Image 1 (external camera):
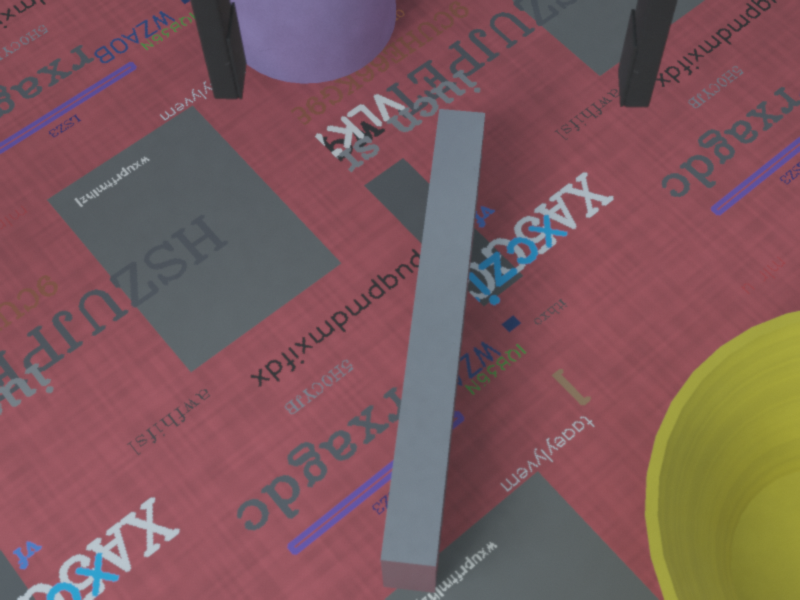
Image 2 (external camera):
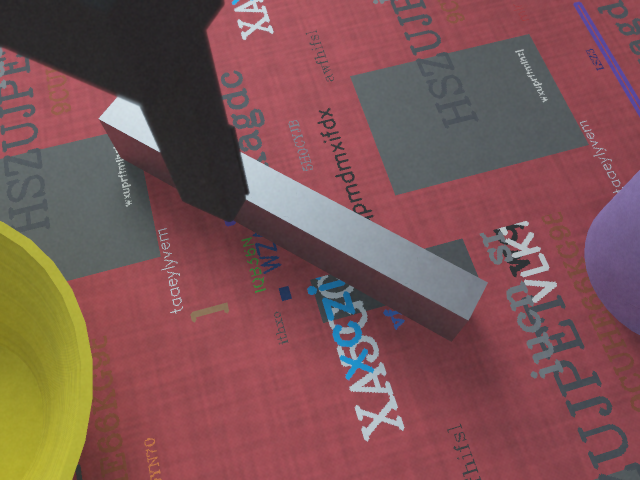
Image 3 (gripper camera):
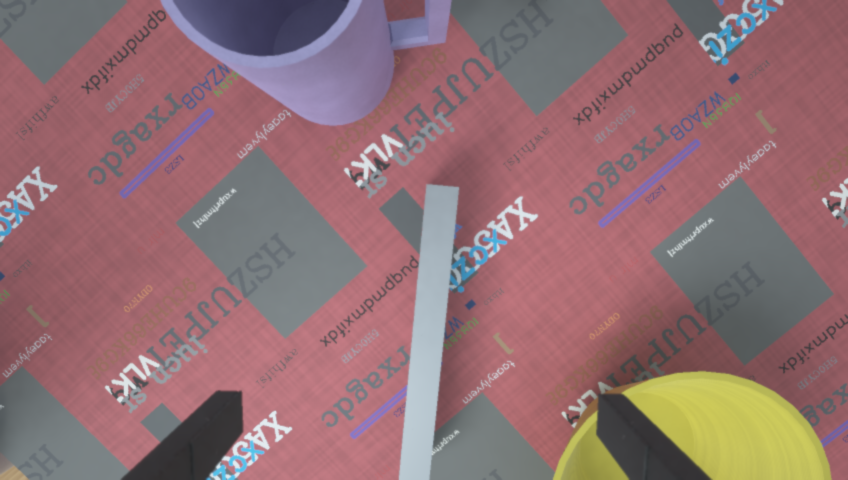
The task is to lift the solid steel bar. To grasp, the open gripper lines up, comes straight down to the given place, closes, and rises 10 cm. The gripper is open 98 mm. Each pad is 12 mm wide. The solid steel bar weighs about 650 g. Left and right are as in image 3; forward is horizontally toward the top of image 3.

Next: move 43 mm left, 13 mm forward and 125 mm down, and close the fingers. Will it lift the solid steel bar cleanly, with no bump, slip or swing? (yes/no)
no

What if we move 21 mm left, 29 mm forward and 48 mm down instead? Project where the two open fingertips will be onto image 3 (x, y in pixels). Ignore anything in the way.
[240, 275] and [493, 277]

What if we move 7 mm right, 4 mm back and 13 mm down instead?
[284, 402] and [599, 405]

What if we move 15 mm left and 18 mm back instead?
[193, 471] and [541, 474]

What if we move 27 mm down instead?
[278, 370] and [563, 372]

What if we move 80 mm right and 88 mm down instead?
[484, 318] and [682, 320]

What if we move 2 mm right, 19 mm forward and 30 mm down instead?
[285, 312] and [568, 315]

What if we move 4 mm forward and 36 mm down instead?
[286, 349] and [555, 351]

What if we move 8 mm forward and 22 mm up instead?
[197, 430] and [640, 433]
